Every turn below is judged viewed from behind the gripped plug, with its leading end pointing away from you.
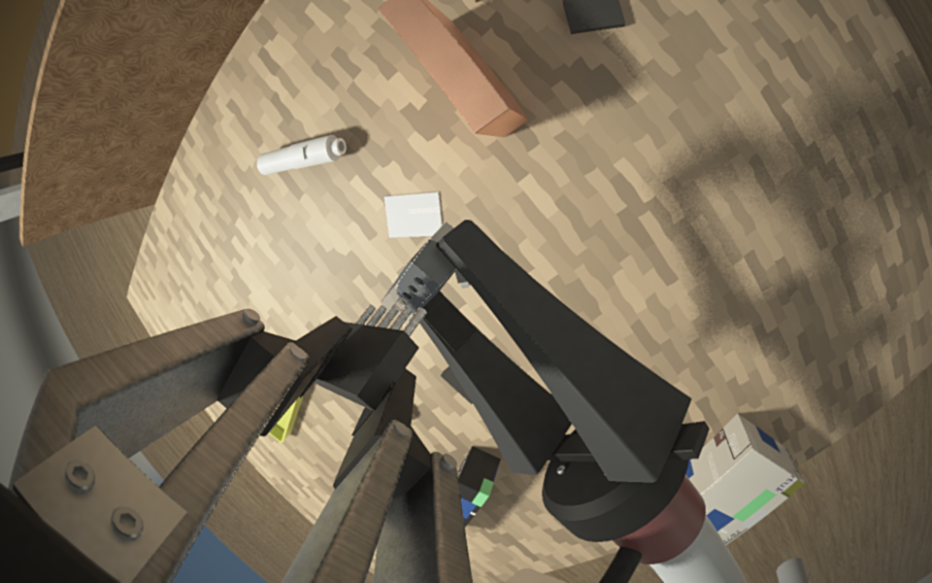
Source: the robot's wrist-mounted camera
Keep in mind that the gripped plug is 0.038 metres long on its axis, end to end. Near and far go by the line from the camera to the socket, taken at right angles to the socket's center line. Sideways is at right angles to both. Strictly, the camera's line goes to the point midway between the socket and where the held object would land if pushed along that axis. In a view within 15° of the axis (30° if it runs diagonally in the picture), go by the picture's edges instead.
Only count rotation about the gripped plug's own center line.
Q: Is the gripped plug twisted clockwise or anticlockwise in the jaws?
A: Clockwise

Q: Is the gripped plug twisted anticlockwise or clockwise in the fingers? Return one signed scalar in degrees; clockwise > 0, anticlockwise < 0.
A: +28
